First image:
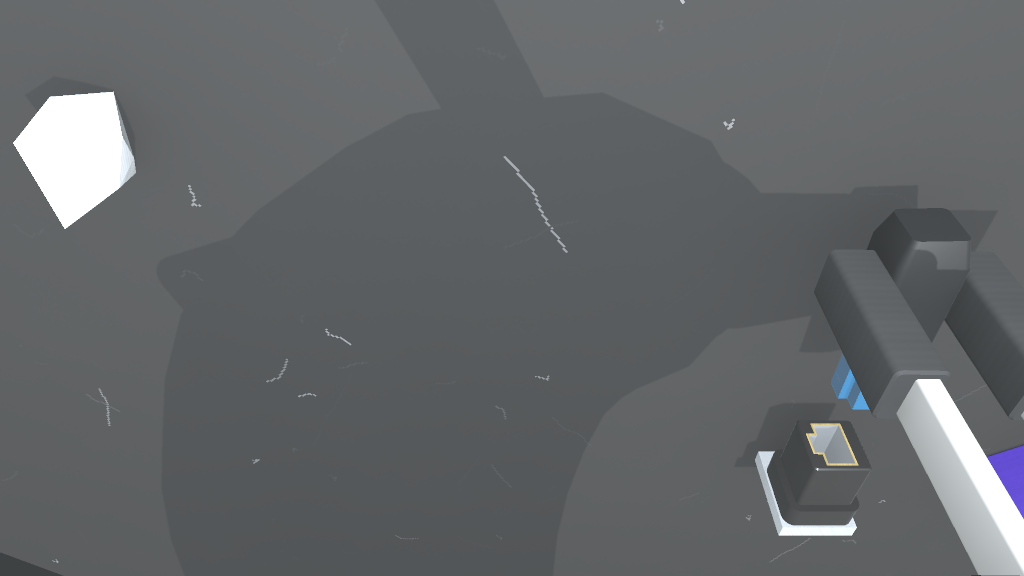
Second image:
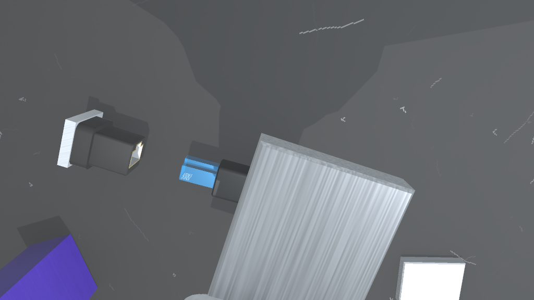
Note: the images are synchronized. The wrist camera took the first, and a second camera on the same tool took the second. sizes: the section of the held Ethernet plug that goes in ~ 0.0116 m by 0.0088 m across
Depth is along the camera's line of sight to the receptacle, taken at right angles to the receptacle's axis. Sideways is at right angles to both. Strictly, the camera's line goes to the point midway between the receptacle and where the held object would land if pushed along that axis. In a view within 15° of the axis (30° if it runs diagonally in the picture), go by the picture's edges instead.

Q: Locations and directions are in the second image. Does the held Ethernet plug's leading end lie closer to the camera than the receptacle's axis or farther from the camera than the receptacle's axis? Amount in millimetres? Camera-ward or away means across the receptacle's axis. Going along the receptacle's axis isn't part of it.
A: closer, 0.4 mm

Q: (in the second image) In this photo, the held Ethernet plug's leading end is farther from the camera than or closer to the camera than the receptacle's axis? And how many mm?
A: closer, 0.4 mm

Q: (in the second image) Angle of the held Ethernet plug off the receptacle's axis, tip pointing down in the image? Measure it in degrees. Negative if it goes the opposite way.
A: 2

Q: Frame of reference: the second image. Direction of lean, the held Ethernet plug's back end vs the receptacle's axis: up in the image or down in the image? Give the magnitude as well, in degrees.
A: up, 2°

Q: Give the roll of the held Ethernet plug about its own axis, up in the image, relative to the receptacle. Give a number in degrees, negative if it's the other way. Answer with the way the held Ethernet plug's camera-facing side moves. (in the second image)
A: 1

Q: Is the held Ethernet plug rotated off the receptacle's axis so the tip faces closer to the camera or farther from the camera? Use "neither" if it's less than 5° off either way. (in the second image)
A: neither
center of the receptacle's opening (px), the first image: (833, 443)
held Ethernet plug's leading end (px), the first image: (857, 390)
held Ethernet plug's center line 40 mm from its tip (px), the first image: (916, 258)
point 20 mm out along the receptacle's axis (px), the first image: (860, 393)
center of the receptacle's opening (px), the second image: (136, 155)
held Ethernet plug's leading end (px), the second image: (183, 168)
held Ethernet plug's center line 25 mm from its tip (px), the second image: (238, 182)
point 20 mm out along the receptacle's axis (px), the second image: (180, 169)
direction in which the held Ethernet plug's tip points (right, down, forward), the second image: [-0.96, -0.26, -0.07]
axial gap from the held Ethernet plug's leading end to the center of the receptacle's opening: 20.9 mm
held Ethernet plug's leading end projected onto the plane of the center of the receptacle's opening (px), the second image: (136, 153)
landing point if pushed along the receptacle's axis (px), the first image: (829, 443)

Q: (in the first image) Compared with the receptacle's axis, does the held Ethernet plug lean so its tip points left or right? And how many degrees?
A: right, 2°

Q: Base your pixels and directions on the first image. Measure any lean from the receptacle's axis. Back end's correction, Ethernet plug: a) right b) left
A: a
